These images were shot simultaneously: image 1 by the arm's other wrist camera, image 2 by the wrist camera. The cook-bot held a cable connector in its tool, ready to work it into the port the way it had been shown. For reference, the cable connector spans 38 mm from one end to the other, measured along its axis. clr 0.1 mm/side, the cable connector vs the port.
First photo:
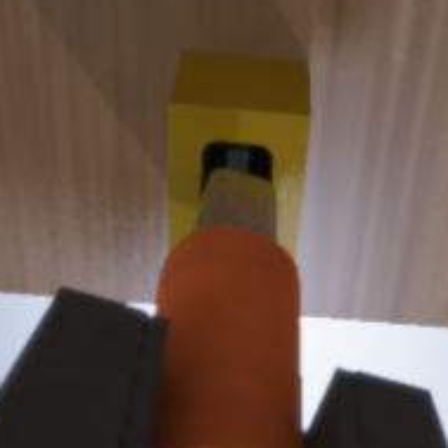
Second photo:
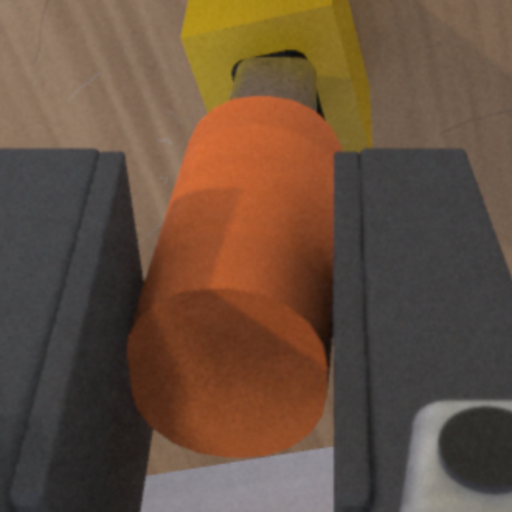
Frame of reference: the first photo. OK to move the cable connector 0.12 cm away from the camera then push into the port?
No. That move goes the wrong way. Tilt the cable connector's back end 6.5° towards the camera, pivoting on its leading end. Roll it 13.5° counterclockwise, as seen from its back end. Shift the cable connector 0.12 cm towards the camera. Then guide it straight in.
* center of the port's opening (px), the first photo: (235, 193)
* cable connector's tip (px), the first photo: (232, 217)
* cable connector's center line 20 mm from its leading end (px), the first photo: (224, 350)
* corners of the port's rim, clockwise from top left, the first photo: (201, 139), (275, 145), (266, 243), (199, 237)
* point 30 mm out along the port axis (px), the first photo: (218, 366)
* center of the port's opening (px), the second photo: (281, 104)
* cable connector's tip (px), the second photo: (278, 111)
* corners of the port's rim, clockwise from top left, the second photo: (226, 62), (304, 45), (332, 144), (259, 159)
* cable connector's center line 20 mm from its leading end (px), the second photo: (255, 228)
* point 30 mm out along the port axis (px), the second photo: (267, 323)
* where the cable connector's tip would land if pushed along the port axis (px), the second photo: (279, 94)
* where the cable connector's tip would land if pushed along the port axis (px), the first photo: (233, 203)
